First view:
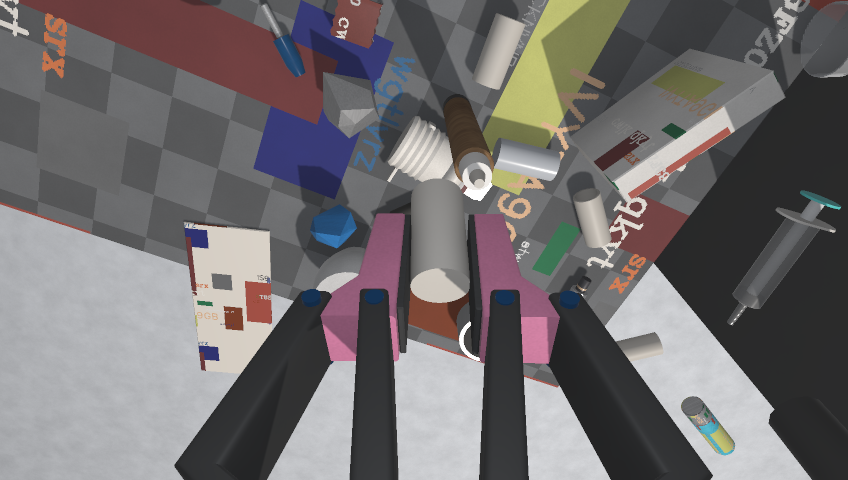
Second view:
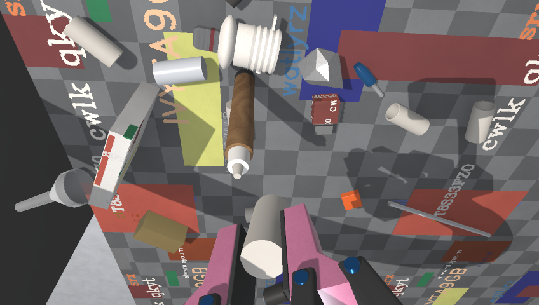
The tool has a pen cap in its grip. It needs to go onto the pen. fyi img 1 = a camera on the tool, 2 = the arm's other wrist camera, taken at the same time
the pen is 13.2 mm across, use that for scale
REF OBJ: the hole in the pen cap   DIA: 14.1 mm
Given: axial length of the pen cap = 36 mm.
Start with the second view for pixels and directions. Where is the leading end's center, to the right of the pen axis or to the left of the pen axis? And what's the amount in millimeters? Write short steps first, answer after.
Leading end at (272, 210), pen at (237, 176)
Gap along the axis ≈ 25.0 mm
Pushed straight on, it lands at (270, 174)
Its miss has a component of 33.5 px to the right
Scale that way ≈ 1.85 px/mm
Offset = 33.5 / 1.85 = 18.1 mm
Answer: right, 18.1 mm
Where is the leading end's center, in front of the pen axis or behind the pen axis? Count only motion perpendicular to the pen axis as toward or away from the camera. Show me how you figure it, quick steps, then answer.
The second view: leading end at (272, 210), pen at (237, 176)
The first view: leading end at (436, 196), pen at (479, 183)
Let g be the gap along the axis, d the offset away from the second view's camera, and s the offset to the right in the second view
s ≈ 18.1 mm
In the second view it looks 14.9 mm out along the axis: 0.69 g + 0.72 d - 0.06 s = 14.9
In the first view it looks 0.0 mm out along the axis: 0.39 g - 0.69 d - 0.61 s = 0.0
Solving: g = 25.1 mm, d = -1.8 mm
Answer: in front
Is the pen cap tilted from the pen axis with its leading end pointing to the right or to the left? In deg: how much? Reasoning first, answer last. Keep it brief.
Leading end at (272, 210)
30 mm back along its center line: (265, 249)
If it were straight, that would be at (275, 268)
The difference has a component of 10.6 px to the left
At about 2.54 px/mm, that's 10.6 / 2.54 = 4.2 mm
Its tail end leans asin(4.2 / 30) = 8° that way, so its leading end points to the right
Answer: right, 8°
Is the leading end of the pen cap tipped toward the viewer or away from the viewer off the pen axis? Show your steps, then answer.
If it were straight, the pen cap would be seen about 50° from end-on
It's seen about 30° from end-on
Its tail end leans 50 - 30 = 20° toward the viewer, so its leading end points away from the viewer
Answer: away
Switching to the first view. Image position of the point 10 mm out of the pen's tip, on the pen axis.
(482, 194)
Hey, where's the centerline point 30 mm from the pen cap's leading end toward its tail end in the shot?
(439, 268)
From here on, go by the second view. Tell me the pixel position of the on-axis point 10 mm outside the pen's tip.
(236, 189)
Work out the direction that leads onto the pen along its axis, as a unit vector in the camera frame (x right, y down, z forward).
[-0.03, -0.63, 0.78]
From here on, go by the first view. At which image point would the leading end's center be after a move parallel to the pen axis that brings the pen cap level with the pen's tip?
(434, 170)
